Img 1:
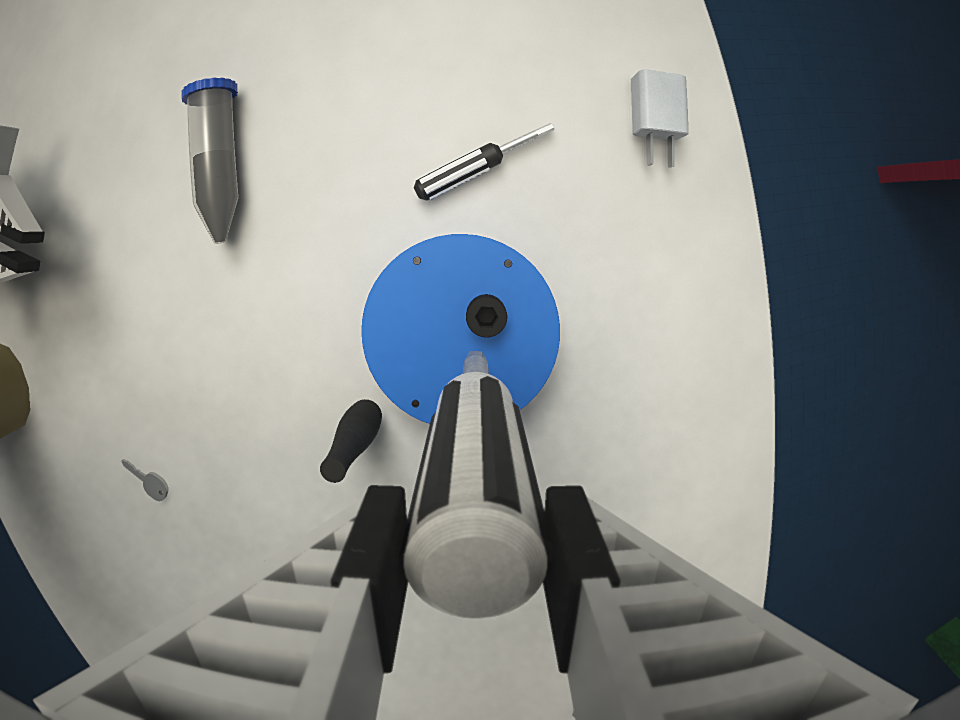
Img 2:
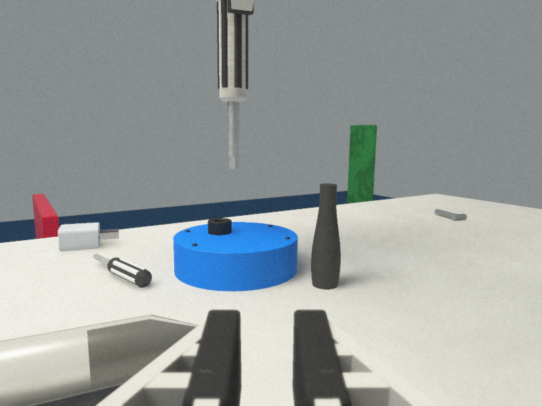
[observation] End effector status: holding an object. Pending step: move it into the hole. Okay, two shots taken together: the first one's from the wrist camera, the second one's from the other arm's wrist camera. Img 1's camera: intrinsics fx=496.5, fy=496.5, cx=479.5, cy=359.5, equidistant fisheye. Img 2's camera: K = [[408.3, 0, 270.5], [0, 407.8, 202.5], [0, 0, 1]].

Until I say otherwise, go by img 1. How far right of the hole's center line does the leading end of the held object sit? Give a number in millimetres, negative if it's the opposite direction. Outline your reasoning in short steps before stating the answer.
Tip at [475, 360], hole at [486, 317]
Gap along the axis ≈ 43.6 mm
Pushed straight in, it lands at [475, 339]
Its miss has a component of 10.9 px left
Scale that way ≈ 2.08 px/mm
Offset = 10.9 / 2.08 = 5.2 mm
=> -5.2

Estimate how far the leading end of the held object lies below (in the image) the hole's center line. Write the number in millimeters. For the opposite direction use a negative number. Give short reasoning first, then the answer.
Tip at [475, 360], hole at [486, 317]
Gap along the axis ≈ 43.6 mm
Pushed straight in, it lands at [475, 339]
Its miss has a component of 22.1 px down in the image
Scale that way ≈ 2.04 px/mm
Offset = 22.1 / 2.04 = 10.8 mm
=> 10.8

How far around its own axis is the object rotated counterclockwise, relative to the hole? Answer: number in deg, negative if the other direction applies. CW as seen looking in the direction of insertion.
2
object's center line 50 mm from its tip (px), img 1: [475, 400]
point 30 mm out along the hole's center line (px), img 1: [488, 328]
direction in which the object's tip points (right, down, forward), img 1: [-0.01, -0.24, 0.97]
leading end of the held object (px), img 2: [233, 169]
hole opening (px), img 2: [219, 220]
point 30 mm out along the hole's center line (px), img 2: [219, 185]
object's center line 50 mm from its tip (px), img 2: [233, 106]
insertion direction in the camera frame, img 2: [-0.01, 0.99, 0.17]
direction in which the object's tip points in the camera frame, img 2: [-0.01, 0.99, 0.17]
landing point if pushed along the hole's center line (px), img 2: [233, 220]
